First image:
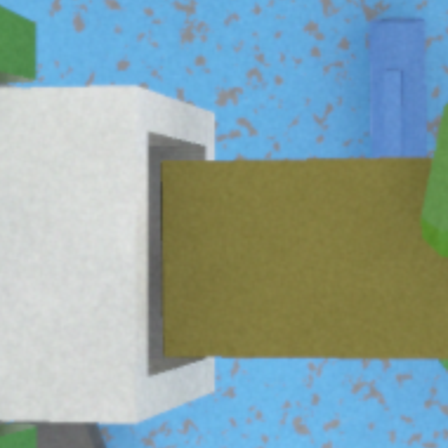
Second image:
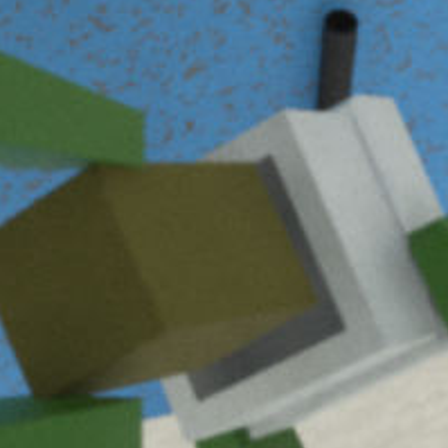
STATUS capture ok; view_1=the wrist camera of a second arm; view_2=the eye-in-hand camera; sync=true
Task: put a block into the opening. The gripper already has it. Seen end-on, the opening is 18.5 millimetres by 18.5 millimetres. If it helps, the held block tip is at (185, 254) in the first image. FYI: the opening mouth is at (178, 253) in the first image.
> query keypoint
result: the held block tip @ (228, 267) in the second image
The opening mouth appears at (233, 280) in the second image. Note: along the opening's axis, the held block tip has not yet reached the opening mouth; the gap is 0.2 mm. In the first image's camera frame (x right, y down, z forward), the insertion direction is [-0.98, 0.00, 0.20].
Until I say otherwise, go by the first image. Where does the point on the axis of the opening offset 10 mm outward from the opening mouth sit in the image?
(300, 253)
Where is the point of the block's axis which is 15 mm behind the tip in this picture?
(367, 254)
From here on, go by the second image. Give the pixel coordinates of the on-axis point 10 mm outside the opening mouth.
(178, 287)
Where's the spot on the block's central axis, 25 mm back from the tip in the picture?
(72, 286)
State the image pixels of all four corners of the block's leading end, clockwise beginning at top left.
(141, 233), (255, 161), (321, 302), (202, 369)
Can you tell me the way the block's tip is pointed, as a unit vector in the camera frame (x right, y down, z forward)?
[0.46, -0.06, 0.89]
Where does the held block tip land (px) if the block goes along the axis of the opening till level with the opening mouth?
(229, 267)
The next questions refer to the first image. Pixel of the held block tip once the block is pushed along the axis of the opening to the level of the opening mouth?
(182, 254)
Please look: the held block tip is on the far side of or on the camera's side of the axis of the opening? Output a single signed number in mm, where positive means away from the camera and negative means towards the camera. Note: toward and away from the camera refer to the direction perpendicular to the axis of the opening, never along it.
1.4
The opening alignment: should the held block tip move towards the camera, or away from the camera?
towards
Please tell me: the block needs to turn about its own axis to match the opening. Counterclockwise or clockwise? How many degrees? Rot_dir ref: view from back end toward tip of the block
clockwise, 2°
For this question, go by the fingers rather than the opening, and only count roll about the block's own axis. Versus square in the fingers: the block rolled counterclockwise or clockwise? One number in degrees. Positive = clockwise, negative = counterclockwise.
-27
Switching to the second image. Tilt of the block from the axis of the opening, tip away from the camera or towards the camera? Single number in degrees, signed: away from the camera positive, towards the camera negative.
0
